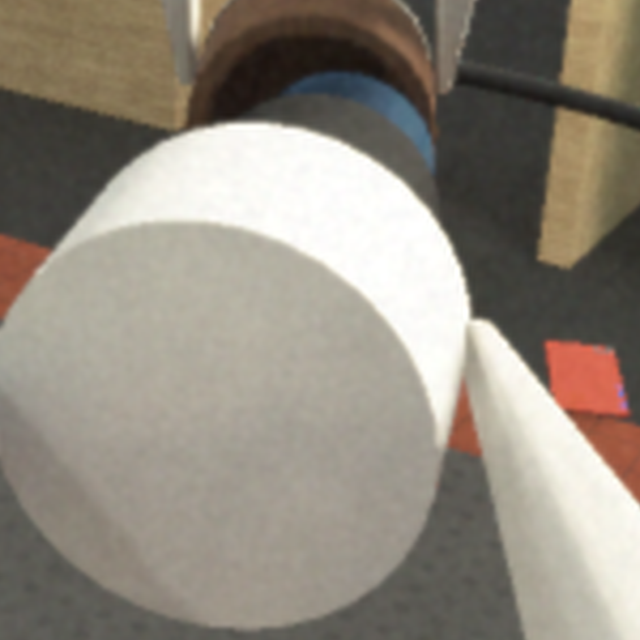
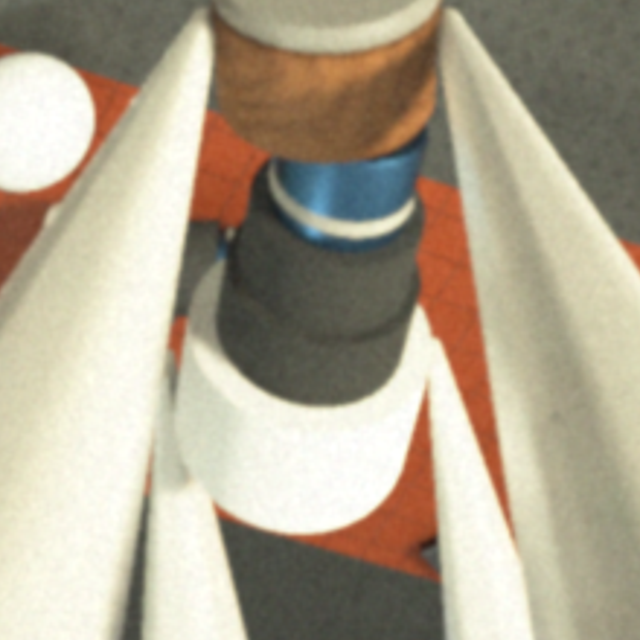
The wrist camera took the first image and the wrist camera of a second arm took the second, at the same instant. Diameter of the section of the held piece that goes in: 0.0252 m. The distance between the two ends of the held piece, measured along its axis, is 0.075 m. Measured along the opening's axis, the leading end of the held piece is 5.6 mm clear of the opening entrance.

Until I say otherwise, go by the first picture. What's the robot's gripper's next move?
Tilt the held piece's tail end 9.5° right, pivoting on its tip. Move the held piece 5.2 mm left. Then slide it straight in.
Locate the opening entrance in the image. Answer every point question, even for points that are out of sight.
[310, 133]
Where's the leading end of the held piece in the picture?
[345, 155]
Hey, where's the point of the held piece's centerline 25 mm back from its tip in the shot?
[309, 227]
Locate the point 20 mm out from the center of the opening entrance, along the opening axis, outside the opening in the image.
[304, 193]
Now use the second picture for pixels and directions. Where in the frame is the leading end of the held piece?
[356, 114]
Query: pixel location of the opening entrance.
[326, 90]
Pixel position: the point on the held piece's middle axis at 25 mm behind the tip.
[332, 227]
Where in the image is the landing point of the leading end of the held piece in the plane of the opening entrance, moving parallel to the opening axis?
[357, 88]
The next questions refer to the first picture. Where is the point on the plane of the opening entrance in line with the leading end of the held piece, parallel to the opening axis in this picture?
[346, 139]
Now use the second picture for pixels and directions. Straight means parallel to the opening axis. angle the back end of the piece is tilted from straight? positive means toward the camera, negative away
+2.1°
